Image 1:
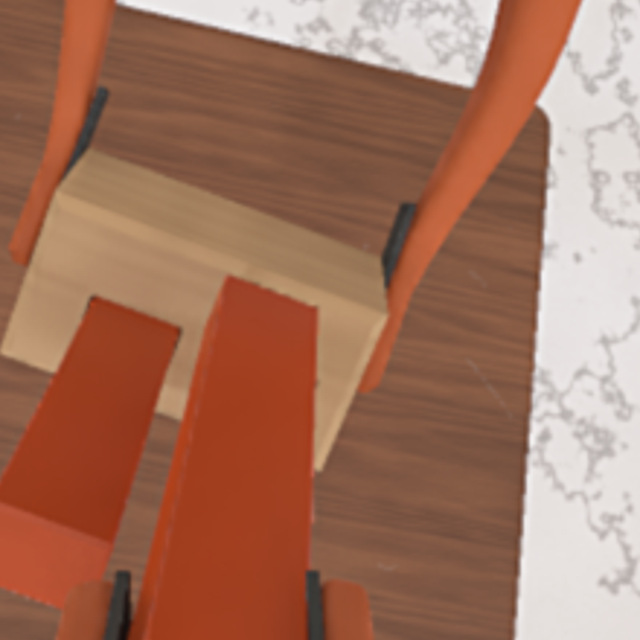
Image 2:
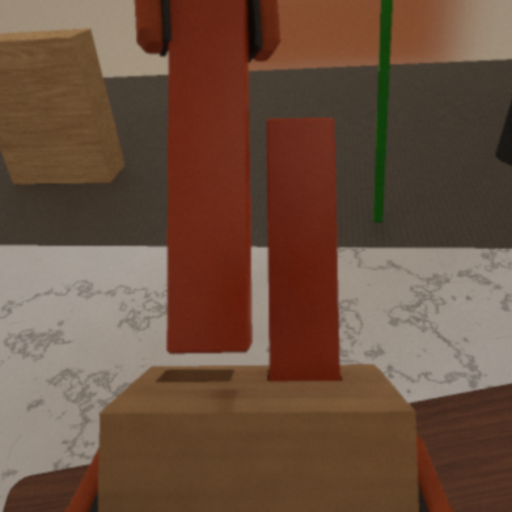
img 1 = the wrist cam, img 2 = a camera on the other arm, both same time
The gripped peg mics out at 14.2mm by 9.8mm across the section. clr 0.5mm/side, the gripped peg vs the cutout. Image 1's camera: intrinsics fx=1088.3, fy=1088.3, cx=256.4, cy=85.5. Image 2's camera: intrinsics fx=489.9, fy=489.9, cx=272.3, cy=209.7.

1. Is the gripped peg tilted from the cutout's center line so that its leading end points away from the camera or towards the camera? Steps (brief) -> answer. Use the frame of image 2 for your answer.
If it were straight, the gripped peg would be seen about 79° from end-on
It's seen about 82° from end-on
Its back end leans 82 - 79 = 3° away from the camera, so its leading end points towards the camera
So: Towards
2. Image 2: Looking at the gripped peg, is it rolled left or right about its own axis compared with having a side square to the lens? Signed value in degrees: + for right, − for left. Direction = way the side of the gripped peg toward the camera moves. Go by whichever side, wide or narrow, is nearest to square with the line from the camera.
-8
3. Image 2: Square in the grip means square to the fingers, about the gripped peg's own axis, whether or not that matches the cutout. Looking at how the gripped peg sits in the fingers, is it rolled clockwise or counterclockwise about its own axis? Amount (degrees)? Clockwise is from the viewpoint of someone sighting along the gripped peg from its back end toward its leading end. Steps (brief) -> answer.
Across its leading end, its midline runs from (175, 350) to (248, 348)
Square in the fingers, that would run from (174, 352) to (246, 346)
So it's rolled about 21° clockwise
So: Clockwise, 21 degrees
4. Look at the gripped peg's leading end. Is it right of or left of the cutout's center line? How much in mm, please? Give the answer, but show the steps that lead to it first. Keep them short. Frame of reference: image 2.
Leading end at (211, 349), cutout at (196, 375)
Gap along the axis ≈ 8.2 mm
Pushed straight in, it lands at (211, 396)
Its miss has a component of 14.9 px right
Scale that way ≈ 5.21 px/mm
Offset = 14.9 / 5.21 = 2.9 mm
So: Right, 2.9 mm
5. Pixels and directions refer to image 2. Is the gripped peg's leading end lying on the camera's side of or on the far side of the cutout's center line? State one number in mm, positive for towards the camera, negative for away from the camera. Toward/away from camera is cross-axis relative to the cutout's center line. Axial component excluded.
15.7
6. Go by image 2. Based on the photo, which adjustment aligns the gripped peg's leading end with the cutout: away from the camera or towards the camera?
Away
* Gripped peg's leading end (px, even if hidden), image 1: (261, 317)
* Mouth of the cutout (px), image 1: (262, 391)
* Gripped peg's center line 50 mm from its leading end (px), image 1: (228, 549)
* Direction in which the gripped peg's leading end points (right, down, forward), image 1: [0.07, -0.26, 0.96]
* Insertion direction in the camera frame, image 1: [0.06, -0.22, 0.97]
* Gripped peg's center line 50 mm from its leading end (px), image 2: (210, 83)
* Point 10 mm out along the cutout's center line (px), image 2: (196, 326)
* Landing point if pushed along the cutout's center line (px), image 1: (264, 294)
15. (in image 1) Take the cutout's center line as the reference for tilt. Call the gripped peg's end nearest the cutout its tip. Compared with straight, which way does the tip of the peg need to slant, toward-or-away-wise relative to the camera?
Away from the camera
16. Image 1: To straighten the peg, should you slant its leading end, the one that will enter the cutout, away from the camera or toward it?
away
